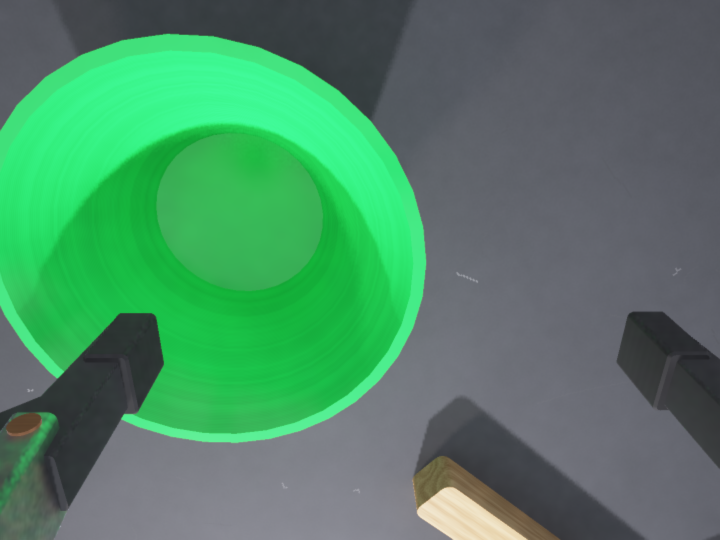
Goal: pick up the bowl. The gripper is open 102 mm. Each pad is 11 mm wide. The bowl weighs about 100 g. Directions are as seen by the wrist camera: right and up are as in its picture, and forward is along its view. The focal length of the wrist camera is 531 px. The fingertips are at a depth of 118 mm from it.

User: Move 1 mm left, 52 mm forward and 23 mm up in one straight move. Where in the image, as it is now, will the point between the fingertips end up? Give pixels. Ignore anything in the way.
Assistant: (379, 244)

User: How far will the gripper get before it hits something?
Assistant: All the way

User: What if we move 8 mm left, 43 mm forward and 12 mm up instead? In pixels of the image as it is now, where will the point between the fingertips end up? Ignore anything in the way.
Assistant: (358, 280)

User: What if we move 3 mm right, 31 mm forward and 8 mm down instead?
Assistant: (396, 351)
